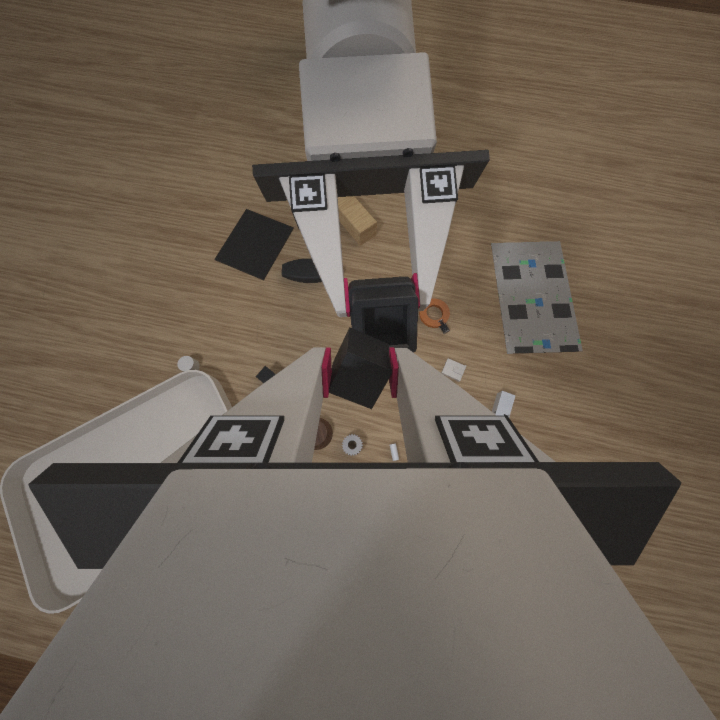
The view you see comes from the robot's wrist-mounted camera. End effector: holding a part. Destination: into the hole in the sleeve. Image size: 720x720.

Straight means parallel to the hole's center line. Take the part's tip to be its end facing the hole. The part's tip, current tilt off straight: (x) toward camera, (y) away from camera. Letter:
y
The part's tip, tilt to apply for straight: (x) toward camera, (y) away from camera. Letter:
x
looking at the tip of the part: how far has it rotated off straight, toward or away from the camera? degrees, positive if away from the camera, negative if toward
+6°
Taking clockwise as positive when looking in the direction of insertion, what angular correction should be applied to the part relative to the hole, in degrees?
-28°
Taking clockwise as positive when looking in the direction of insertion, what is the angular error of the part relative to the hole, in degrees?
28°
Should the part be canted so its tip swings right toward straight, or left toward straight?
Left
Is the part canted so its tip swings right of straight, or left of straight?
Right
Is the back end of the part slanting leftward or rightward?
It slants leftward.
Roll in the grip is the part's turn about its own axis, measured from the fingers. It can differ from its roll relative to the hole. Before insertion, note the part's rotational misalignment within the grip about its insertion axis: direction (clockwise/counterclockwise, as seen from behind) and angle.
Clockwise, 25°
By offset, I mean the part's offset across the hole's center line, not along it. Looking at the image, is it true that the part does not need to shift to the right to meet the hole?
No
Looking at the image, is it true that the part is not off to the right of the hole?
Yes
